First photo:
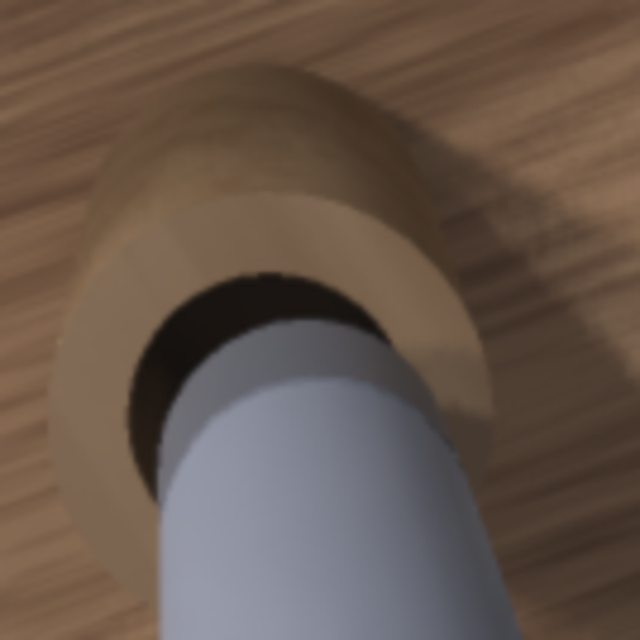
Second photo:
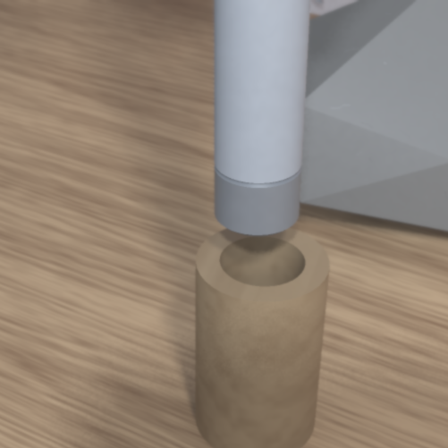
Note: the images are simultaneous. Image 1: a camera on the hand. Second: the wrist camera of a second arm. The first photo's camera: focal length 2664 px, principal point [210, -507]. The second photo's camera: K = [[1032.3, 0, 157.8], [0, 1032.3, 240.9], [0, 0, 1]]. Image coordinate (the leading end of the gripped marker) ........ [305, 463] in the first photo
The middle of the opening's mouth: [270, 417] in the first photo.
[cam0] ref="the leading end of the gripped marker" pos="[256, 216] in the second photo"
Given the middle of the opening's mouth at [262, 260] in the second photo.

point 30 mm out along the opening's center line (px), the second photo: [268, 128]
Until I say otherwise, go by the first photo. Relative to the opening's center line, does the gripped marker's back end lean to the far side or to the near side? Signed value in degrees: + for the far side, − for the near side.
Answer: 1
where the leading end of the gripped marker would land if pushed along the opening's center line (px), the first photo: [299, 409]
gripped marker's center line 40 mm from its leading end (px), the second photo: [261, 22]
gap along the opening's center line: 9.9 mm
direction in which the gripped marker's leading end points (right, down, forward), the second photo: [0.03, 0.83, 0.55]
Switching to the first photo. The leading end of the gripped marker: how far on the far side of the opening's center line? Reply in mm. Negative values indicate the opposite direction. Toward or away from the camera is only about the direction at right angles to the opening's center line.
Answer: -0.3
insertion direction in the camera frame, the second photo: [0.02, 0.82, 0.57]
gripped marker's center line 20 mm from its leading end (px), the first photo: [330, 600]
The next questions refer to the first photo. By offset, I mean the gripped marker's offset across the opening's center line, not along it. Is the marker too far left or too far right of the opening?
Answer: right
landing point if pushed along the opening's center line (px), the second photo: [254, 257]
